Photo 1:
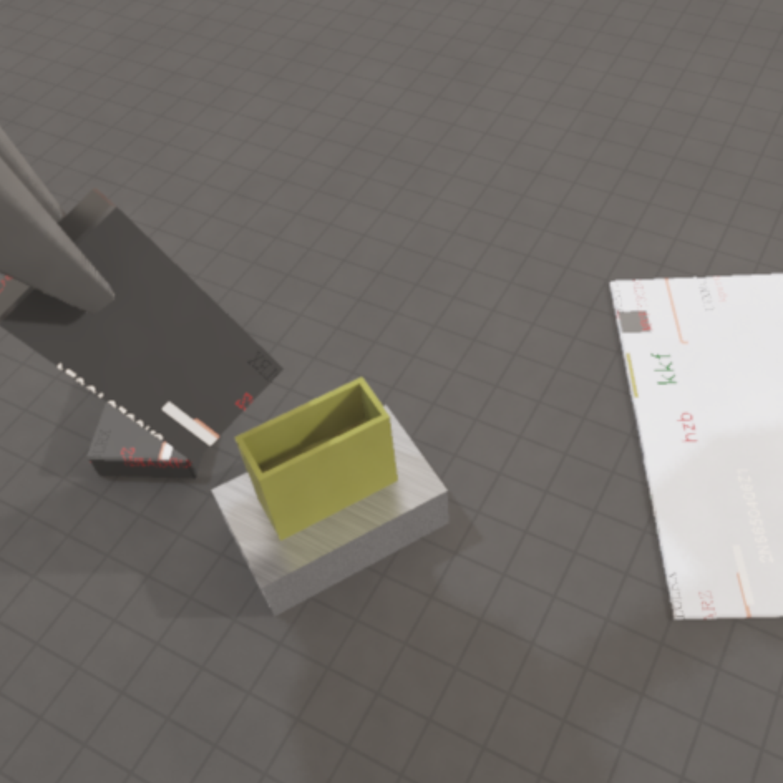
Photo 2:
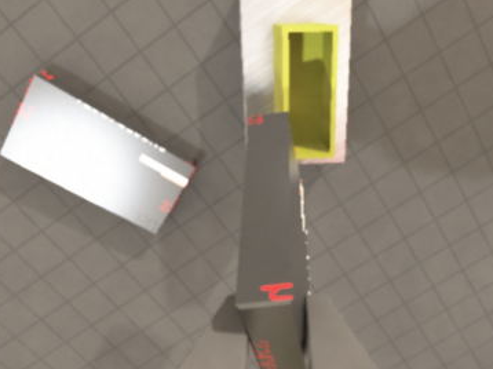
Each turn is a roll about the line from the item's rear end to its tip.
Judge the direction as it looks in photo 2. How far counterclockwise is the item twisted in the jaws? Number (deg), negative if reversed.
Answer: 10
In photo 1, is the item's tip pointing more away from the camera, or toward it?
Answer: away
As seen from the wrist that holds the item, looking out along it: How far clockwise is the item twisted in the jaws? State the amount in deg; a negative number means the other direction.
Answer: -10
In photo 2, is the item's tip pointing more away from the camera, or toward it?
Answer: away
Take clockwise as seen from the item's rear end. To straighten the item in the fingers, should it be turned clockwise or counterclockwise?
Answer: clockwise
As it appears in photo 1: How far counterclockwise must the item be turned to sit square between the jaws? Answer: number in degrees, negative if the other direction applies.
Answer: -10
